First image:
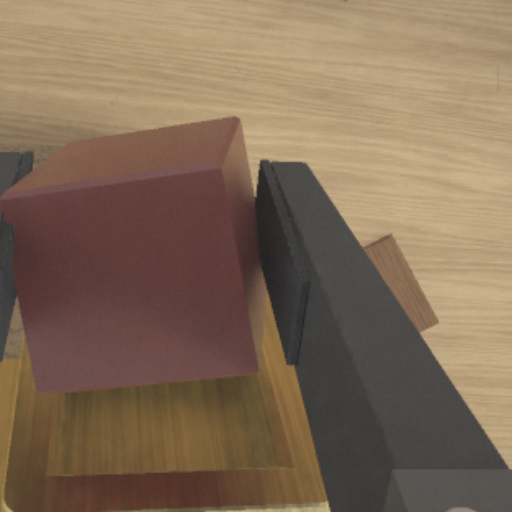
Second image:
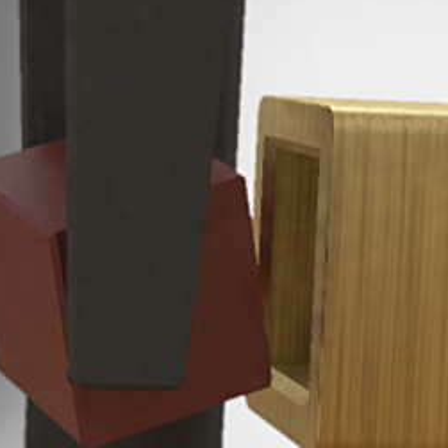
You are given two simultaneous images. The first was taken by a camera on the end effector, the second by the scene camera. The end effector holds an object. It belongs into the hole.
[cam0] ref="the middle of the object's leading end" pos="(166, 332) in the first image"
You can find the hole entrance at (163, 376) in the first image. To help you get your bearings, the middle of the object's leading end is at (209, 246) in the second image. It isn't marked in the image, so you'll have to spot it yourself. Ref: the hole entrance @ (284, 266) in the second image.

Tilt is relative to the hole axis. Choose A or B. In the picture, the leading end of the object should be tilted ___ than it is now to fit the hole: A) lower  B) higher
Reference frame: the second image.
A

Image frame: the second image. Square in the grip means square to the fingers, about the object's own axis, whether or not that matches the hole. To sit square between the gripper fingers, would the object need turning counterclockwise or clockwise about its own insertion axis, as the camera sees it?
Counterclockwise

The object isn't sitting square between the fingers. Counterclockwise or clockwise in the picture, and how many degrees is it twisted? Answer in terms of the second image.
Clockwise, 14°

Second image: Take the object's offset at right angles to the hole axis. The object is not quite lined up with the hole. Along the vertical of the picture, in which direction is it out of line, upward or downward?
Upward

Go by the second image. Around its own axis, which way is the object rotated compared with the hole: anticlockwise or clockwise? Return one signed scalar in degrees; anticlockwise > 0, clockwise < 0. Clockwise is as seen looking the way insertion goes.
-14

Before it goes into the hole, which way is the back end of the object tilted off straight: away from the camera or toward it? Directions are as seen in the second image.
The back end is tilted 12° toward the camera.

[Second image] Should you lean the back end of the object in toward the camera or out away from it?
away

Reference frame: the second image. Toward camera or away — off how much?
0.8 mm toward the camera.

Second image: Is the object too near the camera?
Yes
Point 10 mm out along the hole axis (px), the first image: (167, 334)
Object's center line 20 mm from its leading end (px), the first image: (146, 227)
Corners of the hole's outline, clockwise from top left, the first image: (69, 310), (242, 309), (280, 458), (59, 465)
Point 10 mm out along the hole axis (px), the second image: (226, 264)
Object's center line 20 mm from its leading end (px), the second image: (101, 280)
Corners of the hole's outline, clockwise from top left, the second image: (265, 146), (316, 160), (305, 396), (255, 363)
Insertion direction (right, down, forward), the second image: [0.98, 0.05, 0.17]
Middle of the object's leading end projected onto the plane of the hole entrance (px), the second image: (286, 248)
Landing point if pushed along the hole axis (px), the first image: (161, 388)
